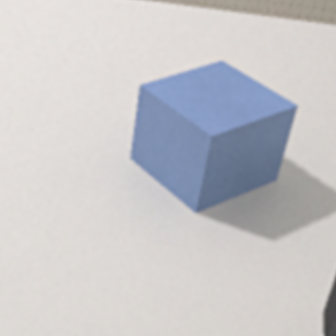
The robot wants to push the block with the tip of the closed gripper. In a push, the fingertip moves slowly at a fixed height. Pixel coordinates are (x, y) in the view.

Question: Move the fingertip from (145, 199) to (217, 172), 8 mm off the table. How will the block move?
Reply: It slides, and turns counterclockwise by about 30° (seen from above).
